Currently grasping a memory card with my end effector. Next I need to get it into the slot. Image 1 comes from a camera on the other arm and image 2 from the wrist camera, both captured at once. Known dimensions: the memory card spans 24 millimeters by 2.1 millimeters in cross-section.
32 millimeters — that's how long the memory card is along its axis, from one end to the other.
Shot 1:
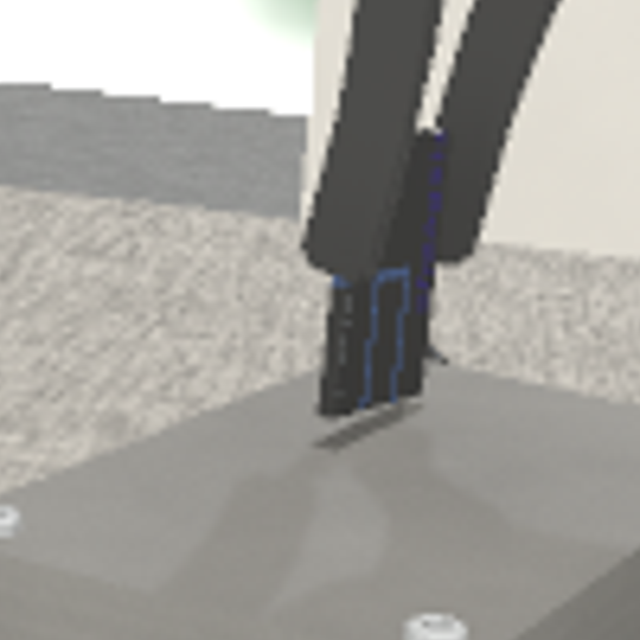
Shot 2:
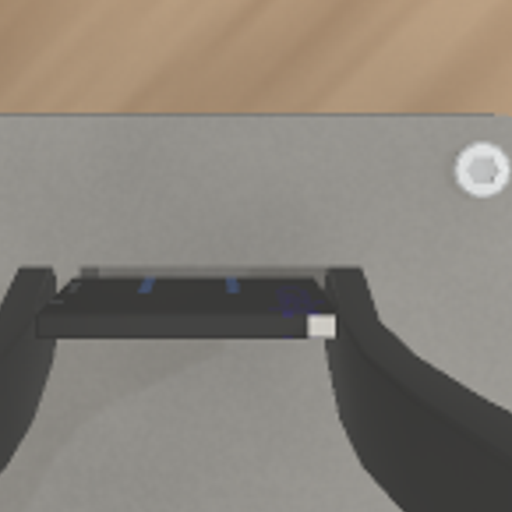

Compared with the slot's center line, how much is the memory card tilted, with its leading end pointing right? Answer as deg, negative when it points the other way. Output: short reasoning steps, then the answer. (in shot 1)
Leading end at (371, 405)
20 mm back along its center line: (389, 236)
If it were straight, that would be at (386, 238)
The difference has a component of 2.7 px right
At about 8.69 px/mm, that's 2.7 / 8.69 = 0.3 mm
Its back end leans asin(0.3 / 20) = 1° that way, so its leading end points left
=> -1

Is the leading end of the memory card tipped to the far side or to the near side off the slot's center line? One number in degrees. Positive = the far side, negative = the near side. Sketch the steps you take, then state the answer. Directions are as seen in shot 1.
If it were straight, the memory card would be seen about 75° from end-on
It's seen about 79° from end-on
Its back end leans 79 - 75 = 4° to the far side, so its leading end points to the near side
=> -4

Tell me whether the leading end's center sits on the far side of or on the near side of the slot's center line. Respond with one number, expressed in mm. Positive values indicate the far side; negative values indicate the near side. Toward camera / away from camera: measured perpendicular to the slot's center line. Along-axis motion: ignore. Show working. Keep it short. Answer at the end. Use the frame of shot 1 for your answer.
Leading end at (371, 405), slot at (371, 424)
Gap along the axis ≈ 2.5 mm
Pushed straight in, it lands at (369, 426)
Its miss has a component of 1.7 px to the near side
Scale that way ≈ 2.31 px/mm
Offset = 1.7 / 2.31 = 0.7 mm
=> -0.7

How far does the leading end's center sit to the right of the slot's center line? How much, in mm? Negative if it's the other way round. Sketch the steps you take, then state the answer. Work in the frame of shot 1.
Leading end at (371, 405), slot at (371, 424)
Gap along the axis ≈ 2.5 mm
Pushed straight in, it lands at (369, 426)
Its miss has a component of 1.7 px left
Scale that way ≈ 8.48 px/mm
Offset = 1.7 / 8.48 = 0.2 mm
=> -0.2
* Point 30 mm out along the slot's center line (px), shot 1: (394, 172)
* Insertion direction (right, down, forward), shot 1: [-0.11, 0.94, 0.33]
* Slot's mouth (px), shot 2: (203, 283)
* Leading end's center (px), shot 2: (193, 288)
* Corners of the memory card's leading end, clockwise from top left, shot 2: (73, 277), (314, 277), (314, 298), (73, 298)
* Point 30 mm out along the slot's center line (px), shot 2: (171, 324)
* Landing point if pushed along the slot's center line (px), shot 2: (195, 285)

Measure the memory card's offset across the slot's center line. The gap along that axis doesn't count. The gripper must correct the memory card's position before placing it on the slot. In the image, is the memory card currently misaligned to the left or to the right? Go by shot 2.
To the left

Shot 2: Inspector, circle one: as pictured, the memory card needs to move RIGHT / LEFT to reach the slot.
Right
